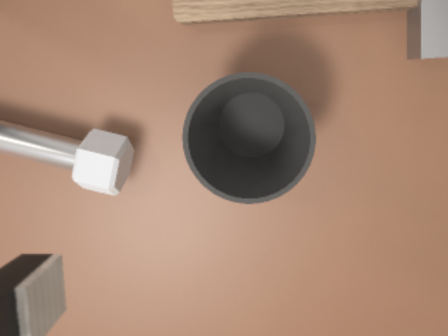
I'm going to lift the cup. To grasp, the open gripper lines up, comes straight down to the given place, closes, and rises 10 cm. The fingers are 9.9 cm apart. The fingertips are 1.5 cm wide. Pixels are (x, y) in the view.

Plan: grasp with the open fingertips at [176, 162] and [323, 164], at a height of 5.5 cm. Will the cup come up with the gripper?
Yes
